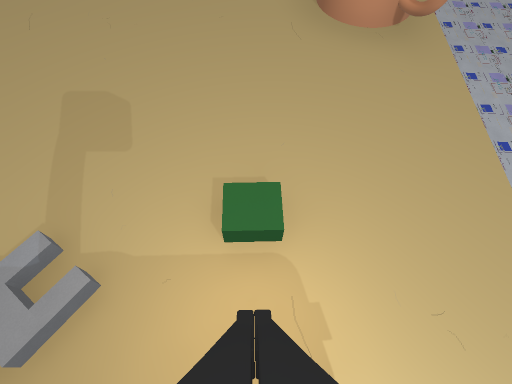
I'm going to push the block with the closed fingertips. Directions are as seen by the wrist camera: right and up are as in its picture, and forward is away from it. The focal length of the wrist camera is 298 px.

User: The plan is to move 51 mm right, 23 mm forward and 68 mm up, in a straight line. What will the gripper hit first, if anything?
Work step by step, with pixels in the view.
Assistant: Path of the gripper's tip: (254, 322) to (352, 172)
Height above the table: 6 mm to 21 mm
Nothing is in the way.
Answer: Nothing

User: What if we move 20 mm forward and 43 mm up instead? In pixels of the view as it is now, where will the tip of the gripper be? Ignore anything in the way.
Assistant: (254, 221)
